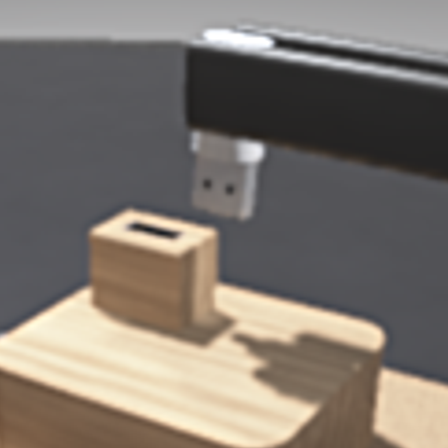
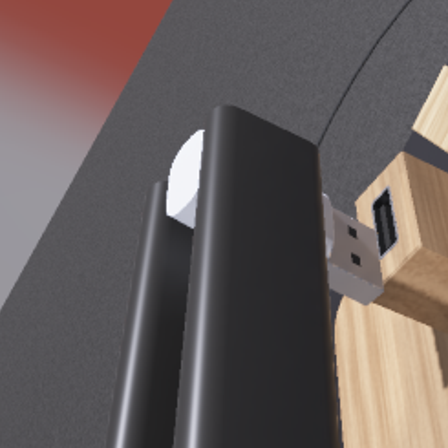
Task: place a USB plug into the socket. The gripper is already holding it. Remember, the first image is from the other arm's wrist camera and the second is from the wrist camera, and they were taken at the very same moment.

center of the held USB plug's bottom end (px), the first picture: [221, 211]
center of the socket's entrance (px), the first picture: [153, 230]
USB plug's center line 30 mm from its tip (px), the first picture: [235, 69]
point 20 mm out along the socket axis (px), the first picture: [154, 141]
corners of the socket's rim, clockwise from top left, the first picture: [123, 228], [135, 221], [184, 233], [172, 240]
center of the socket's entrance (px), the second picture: [384, 221]
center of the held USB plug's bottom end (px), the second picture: [371, 267]
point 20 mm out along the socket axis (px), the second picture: [291, 179]
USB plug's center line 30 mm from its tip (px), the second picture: [221, 189]
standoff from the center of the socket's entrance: 6.8 mm
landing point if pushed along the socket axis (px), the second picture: [405, 282]
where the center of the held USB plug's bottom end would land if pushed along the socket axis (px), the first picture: [220, 241]
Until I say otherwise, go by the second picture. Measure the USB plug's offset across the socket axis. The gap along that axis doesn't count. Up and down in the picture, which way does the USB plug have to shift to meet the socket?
Up
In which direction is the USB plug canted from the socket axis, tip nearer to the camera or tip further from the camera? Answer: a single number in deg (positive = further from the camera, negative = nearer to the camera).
+4
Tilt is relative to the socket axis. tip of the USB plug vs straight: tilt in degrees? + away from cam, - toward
+4°
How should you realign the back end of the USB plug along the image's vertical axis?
Tilt it down
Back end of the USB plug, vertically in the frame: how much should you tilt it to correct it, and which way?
3°, down
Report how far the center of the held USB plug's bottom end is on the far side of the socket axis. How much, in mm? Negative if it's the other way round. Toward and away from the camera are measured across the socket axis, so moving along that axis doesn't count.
-13.1
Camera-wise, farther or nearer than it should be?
Nearer
